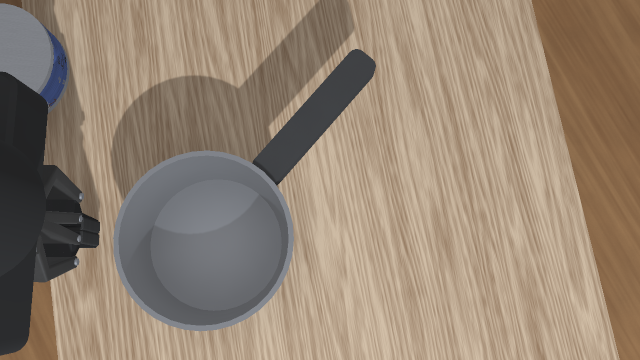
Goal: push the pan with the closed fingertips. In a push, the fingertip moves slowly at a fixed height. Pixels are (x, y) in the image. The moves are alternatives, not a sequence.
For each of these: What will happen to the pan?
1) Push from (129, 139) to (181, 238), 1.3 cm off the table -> It slides, and turns counterclockwise by about 40° (seen from above).
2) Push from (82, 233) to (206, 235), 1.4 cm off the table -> It slides along with almost no turn.
